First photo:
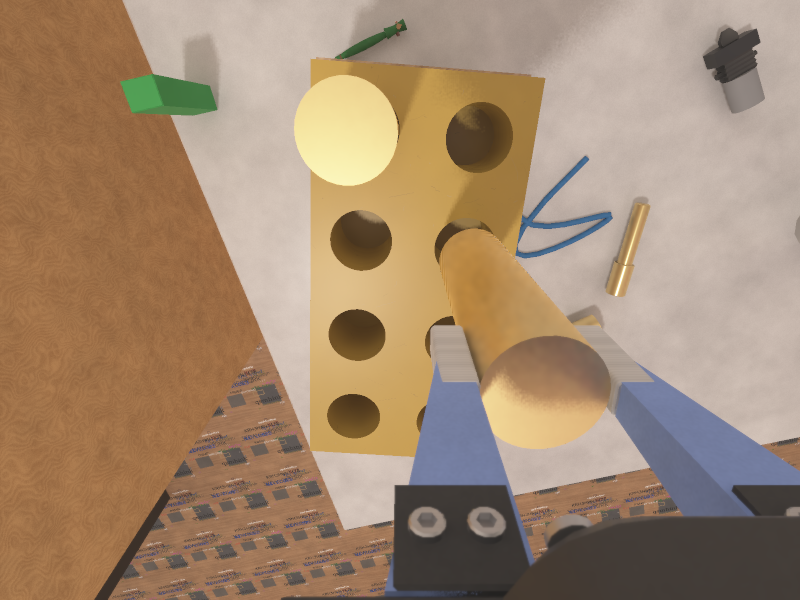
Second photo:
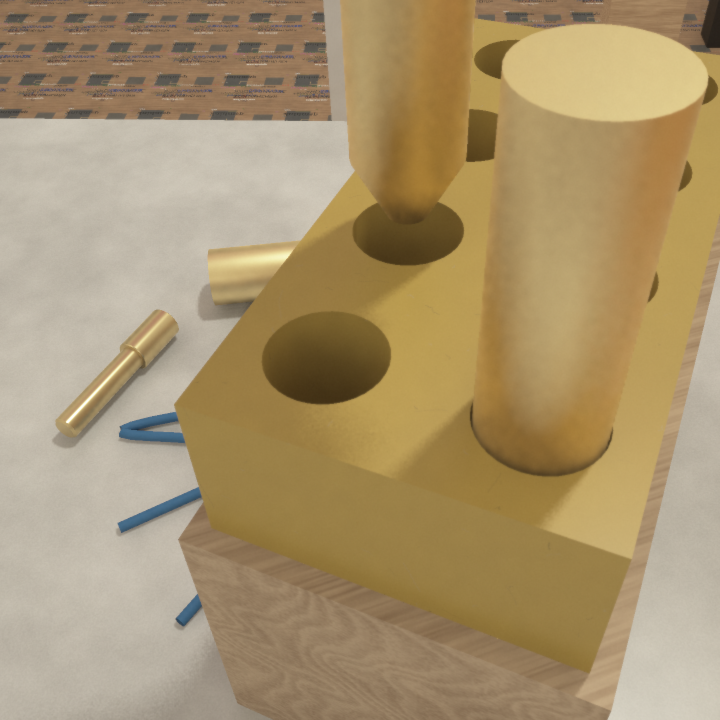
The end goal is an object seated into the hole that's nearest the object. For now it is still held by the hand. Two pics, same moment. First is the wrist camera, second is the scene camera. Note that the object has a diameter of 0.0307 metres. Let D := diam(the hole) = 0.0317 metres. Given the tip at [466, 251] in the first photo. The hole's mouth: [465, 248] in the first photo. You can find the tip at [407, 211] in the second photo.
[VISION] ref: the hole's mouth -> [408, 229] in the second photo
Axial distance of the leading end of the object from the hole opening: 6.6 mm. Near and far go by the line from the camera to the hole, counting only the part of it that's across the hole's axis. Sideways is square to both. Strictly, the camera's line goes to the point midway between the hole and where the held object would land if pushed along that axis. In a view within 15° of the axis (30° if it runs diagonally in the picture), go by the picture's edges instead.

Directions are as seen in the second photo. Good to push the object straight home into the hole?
Yes. It's lined up and straight, so guide it straight in.

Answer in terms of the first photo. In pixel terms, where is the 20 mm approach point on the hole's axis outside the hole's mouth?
[470, 259]

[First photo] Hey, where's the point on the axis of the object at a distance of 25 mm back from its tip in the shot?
[474, 265]

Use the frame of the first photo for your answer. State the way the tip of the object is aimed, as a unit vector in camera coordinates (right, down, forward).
[0.00, -0.36, 0.93]

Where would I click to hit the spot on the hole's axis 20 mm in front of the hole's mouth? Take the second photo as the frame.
[408, 169]

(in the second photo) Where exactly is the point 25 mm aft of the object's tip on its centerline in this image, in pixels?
[407, 131]

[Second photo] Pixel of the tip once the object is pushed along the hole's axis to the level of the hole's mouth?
[407, 230]

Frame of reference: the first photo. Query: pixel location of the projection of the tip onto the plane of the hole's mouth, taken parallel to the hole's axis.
[465, 247]
